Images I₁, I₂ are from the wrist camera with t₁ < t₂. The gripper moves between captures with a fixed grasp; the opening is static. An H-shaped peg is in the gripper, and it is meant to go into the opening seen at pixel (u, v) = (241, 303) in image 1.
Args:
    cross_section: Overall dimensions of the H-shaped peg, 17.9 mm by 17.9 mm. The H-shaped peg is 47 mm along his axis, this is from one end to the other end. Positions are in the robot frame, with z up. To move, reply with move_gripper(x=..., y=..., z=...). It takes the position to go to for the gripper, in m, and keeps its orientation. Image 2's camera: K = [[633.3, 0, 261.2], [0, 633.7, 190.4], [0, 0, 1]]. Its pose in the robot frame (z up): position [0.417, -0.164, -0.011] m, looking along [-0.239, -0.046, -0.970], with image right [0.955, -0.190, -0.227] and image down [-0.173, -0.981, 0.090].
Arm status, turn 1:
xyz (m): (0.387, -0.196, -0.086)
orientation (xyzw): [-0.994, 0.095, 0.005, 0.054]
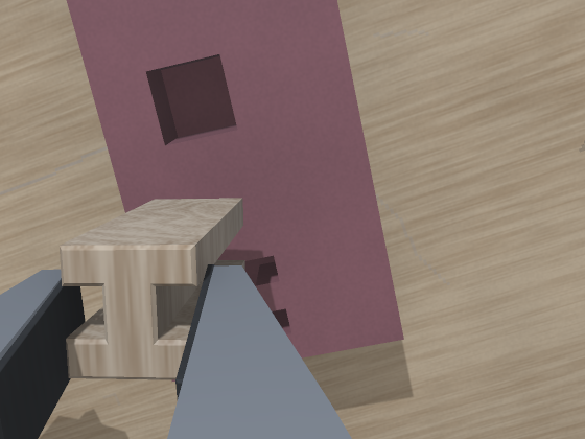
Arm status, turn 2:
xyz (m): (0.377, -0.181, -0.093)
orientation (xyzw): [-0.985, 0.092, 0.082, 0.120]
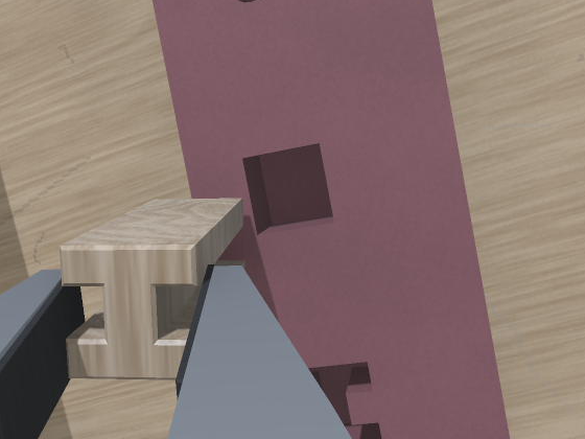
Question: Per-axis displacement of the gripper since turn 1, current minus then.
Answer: (-0.010, 0.015, -0.007)
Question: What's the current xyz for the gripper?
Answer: (0.377, -0.181, -0.093)
